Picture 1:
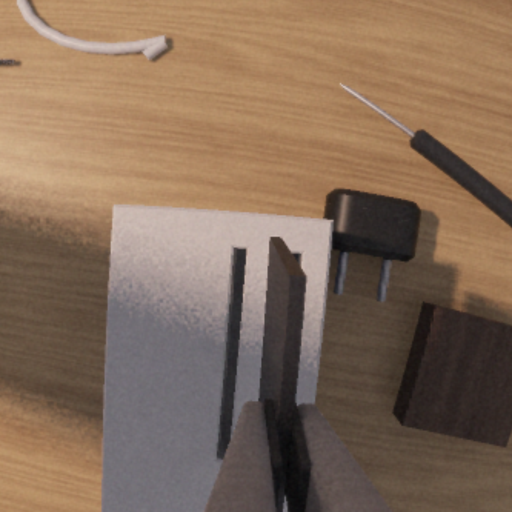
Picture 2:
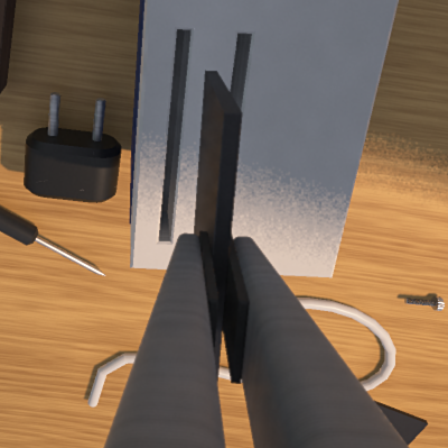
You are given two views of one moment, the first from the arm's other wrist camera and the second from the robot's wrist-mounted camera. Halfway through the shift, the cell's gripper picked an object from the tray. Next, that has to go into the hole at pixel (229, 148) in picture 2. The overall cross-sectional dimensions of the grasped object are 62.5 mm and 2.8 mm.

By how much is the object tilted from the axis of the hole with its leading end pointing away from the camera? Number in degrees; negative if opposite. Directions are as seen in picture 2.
8
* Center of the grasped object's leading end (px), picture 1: [266, 363]
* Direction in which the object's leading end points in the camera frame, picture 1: [0.05, -0.29, 0.96]

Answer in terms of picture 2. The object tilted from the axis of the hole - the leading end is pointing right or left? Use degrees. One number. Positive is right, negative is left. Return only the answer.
1
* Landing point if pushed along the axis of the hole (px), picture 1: [266, 346]
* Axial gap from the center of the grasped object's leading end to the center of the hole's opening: 2.27 cm
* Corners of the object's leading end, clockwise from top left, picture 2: [204, 70], [217, 70], [198, 311], [187, 310]
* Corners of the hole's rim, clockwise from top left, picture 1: [233, 247], [246, 248], [228, 460], [216, 459]
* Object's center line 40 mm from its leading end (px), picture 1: [278, 437]
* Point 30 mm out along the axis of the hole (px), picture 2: [248, 198]

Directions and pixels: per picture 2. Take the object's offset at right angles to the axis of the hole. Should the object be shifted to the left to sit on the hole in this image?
No

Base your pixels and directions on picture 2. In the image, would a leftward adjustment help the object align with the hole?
No

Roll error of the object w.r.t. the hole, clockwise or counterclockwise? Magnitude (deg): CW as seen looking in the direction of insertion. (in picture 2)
Counterclockwise, 2°
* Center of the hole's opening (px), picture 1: [231, 358]
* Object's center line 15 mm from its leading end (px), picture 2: [205, 222]
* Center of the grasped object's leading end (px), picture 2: [201, 198]
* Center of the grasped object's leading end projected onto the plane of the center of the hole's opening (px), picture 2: [193, 160]
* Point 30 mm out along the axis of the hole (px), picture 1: [224, 384]

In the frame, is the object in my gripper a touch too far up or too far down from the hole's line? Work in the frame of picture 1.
up

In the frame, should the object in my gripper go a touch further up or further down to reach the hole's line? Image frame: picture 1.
down
